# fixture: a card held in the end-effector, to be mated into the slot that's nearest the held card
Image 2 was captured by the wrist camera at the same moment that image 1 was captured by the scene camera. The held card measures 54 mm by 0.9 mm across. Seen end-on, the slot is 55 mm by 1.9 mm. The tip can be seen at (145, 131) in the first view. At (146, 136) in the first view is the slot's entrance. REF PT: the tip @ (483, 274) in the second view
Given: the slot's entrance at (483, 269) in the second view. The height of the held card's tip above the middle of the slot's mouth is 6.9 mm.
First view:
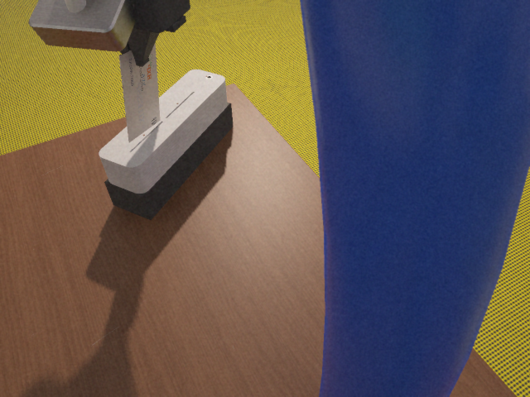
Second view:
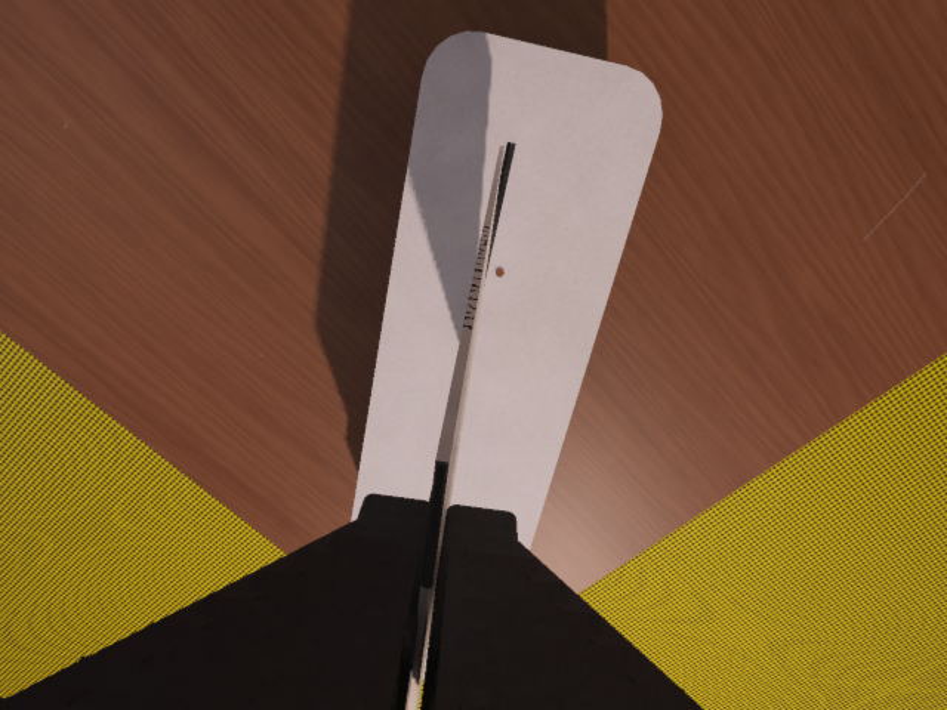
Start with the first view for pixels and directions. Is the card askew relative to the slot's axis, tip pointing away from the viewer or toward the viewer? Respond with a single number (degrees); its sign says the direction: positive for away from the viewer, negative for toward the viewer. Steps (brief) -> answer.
If it were straight, the card would be seen about 53° from end-on
It's seen about 61° from end-on
Its tail end leans 61 - 53 = 8° away from the viewer, so its tip points toward the viewer
Answer: -8

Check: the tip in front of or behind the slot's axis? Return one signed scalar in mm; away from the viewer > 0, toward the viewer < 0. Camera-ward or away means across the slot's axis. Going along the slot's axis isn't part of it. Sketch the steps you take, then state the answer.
The first view: tip at (145, 131), slot at (146, 136)
The second view: tip at (483, 274), slot at (483, 269)
Let g be the gap along the axis, d the offset away from the first view's camera, and s the offset to the right in the first view
s ≈ -0.3 mm
In the first view it looks 5.3 mm out along the axis: 0.8 g + 0.6 d = 5.3
In the second view it looks 0.0 mm across the axis (right is positive): 0.6 d - 0.8 s = 0.0
Solving: g = 6.9 mm, d = -0.4 mm
Answer: -0.4

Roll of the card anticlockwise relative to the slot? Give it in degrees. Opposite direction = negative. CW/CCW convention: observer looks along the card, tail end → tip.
4
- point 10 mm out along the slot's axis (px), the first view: (144, 128)
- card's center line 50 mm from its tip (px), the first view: (141, 84)
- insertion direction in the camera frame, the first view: [0.02, 0.68, 0.73]
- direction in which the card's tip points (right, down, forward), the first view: [-0.09, 0.80, 0.60]
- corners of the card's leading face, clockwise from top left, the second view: (498, 152), (503, 153), (471, 371), (467, 370)
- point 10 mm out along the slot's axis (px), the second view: (483, 279)
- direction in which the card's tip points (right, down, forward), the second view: [0.09, -0.54, 0.84]
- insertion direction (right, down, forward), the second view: [0.03, -0.37, 0.93]
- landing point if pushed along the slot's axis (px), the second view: (484, 267)
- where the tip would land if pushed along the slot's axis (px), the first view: (146, 136)
